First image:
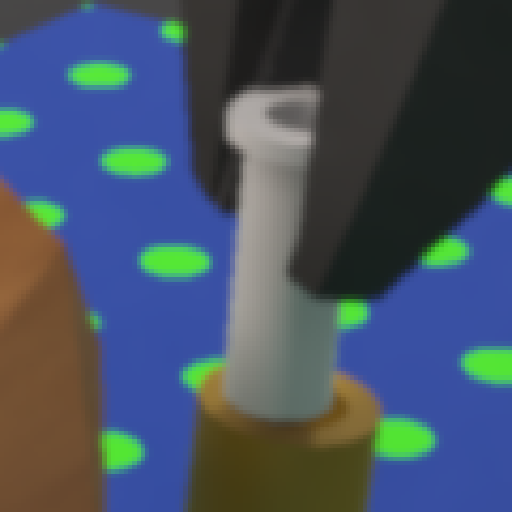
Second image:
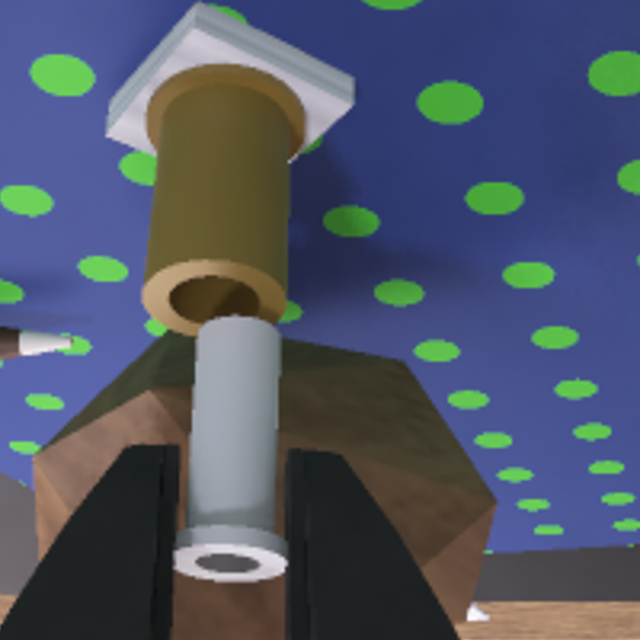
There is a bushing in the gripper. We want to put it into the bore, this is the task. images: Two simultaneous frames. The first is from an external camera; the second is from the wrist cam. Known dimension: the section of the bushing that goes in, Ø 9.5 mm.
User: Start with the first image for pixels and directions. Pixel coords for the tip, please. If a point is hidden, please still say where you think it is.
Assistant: [277, 394]
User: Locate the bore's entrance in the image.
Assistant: [289, 400]
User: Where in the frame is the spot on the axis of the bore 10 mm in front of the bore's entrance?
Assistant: [302, 302]
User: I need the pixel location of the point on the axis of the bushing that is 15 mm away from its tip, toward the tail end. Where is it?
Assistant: [292, 244]
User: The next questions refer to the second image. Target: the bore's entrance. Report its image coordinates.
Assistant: [214, 301]
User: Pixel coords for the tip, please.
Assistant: [239, 337]
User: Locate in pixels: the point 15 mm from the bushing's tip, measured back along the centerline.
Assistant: [233, 456]
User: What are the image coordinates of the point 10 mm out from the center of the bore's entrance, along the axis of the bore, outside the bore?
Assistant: [209, 378]
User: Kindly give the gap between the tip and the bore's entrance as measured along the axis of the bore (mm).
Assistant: 2.6
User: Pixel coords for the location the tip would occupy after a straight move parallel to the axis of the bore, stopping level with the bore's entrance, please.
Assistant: [240, 318]
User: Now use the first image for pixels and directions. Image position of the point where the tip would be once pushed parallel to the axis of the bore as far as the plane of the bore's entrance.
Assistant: [274, 420]
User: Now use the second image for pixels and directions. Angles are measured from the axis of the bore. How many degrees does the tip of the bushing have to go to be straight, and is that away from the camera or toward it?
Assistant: 1.6°, away from the camera
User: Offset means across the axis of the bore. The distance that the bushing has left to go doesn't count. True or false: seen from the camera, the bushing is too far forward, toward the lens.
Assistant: False
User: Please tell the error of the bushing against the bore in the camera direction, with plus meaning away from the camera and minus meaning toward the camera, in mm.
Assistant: +3.2 mm
